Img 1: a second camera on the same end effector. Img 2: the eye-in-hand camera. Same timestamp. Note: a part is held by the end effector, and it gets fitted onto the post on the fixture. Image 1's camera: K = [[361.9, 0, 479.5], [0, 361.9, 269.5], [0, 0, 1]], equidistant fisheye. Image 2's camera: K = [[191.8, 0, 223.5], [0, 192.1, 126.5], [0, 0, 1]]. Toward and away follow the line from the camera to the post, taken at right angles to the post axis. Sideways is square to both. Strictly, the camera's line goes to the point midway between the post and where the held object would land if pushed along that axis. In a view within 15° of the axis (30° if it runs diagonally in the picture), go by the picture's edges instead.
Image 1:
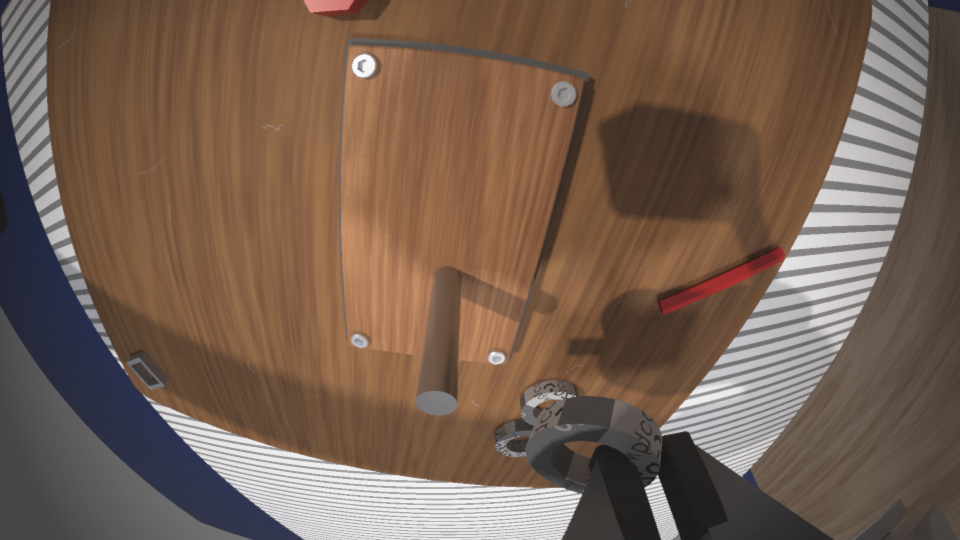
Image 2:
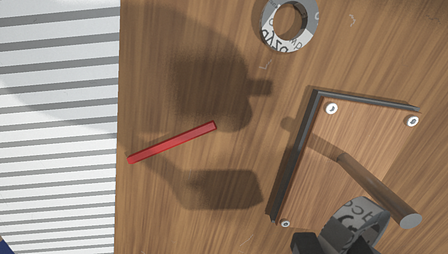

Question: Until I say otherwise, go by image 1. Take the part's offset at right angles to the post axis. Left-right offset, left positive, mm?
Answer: -34.6 mm

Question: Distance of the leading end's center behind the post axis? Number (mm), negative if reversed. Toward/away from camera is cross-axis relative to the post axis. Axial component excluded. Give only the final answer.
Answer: 11.0

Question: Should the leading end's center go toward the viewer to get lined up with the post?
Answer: yes

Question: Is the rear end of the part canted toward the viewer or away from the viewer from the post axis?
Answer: toward

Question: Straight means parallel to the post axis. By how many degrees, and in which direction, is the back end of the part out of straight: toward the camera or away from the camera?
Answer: 4.6°, toward the camera
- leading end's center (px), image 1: (597, 438)
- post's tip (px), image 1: (436, 403)
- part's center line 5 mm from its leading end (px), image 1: (593, 455)
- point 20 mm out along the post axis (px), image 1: (430, 486)
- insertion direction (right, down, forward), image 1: [-0.02, -0.54, 0.84]
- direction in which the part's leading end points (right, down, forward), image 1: [0.40, -0.48, 0.78]
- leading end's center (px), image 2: (342, 227)
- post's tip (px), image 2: (410, 221)
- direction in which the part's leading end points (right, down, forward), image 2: [-0.43, -0.37, 0.82]
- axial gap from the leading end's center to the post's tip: 7.3 mm
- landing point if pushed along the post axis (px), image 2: (331, 212)
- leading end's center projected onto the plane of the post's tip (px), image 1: (590, 412)

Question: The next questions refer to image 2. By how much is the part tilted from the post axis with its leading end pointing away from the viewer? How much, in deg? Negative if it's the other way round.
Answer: -18.1
